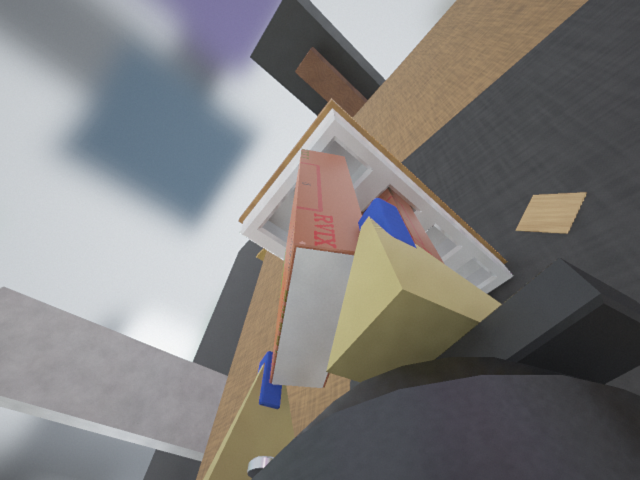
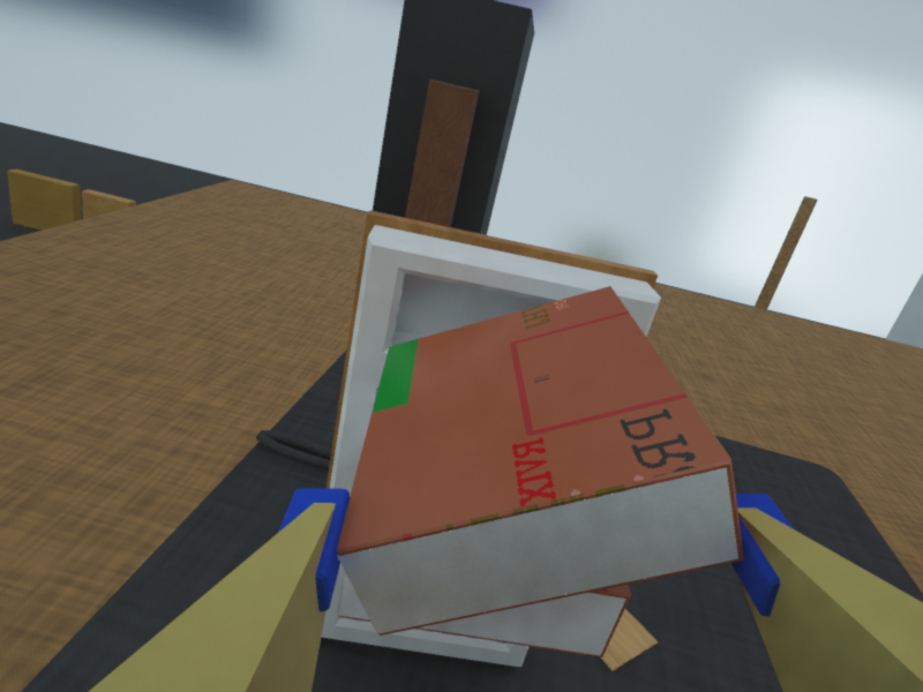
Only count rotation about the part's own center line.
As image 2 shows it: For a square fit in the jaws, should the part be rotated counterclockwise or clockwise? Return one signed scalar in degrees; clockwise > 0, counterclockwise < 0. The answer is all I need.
17
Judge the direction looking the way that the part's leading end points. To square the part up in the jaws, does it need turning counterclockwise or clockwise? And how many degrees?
clockwise, 17 degrees
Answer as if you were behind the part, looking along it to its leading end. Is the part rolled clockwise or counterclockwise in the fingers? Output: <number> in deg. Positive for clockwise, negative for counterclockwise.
-17
